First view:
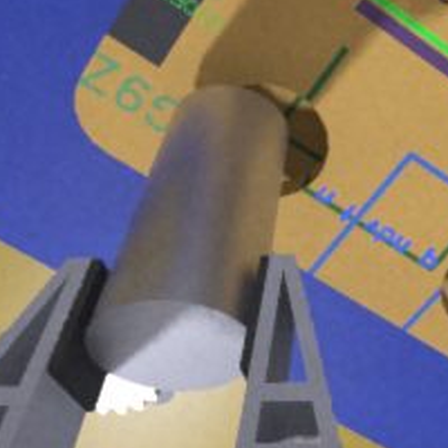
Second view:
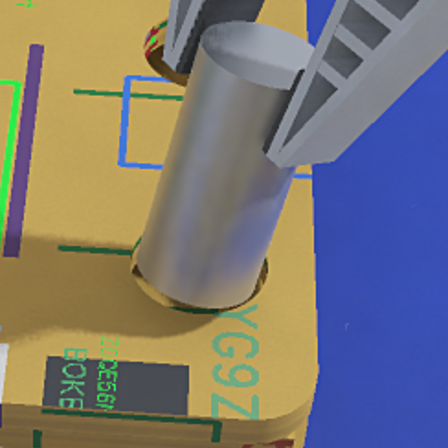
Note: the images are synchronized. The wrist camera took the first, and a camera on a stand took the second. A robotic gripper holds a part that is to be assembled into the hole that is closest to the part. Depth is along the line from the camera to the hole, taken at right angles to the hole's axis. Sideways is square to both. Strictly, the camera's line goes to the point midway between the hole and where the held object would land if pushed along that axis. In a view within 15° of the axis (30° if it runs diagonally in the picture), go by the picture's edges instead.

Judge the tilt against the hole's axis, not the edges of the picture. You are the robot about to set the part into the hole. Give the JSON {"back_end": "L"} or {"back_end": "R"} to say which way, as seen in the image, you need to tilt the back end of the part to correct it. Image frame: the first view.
{"back_end": "L"}
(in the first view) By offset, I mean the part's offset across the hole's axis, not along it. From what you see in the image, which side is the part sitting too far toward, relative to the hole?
The left
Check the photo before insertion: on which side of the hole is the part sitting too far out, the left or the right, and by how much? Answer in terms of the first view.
The left, 7.1 mm
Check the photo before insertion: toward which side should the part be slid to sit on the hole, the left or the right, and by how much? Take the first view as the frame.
The right, 7.1 mm
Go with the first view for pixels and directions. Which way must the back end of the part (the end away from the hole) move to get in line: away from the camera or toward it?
Toward it
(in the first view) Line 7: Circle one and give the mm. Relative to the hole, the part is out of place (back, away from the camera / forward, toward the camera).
Forward, toward the camera, 1.8 mm
